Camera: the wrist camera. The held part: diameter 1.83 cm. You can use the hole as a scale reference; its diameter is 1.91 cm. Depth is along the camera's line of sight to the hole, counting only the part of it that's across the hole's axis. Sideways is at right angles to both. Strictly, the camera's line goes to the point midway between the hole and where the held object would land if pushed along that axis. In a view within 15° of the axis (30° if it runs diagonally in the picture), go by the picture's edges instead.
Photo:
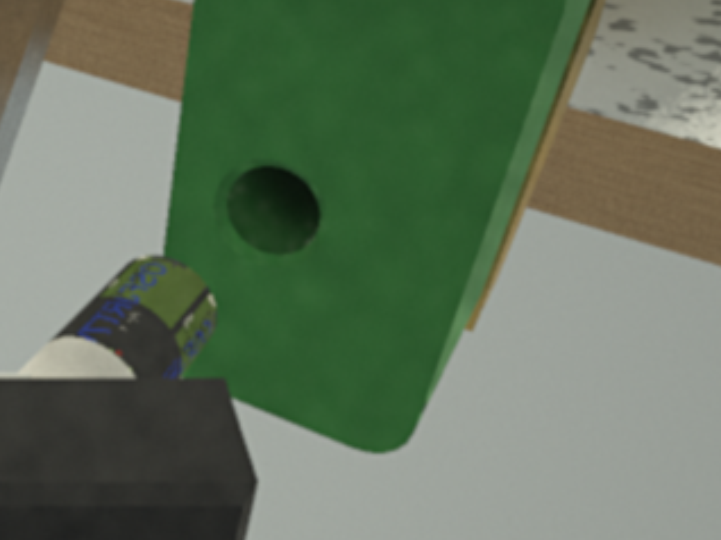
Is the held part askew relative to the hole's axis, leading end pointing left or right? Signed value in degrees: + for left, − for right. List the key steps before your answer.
Leading end at [165, 303]
20 mm back along its center line: [108, 368]
If it were straight, that would be at [102, 365]
The difference has a component of 6.5 px right
At about 6.76 px/mm, that's 6.5 / 6.76 = 1.0 mm
Its tail end leans asin(1.0 / 20) = 3° that way, so its leading end points left
So: 3

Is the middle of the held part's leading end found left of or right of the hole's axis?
Left
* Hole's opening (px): [268, 215]
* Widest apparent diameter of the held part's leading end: 112 px
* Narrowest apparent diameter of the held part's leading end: 85 px
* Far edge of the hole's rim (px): [239, 244]
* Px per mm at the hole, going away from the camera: 4.5
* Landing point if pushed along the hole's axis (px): [261, 208]
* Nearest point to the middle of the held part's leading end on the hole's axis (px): [173, 311]
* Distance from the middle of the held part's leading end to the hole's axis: 1.9 mm
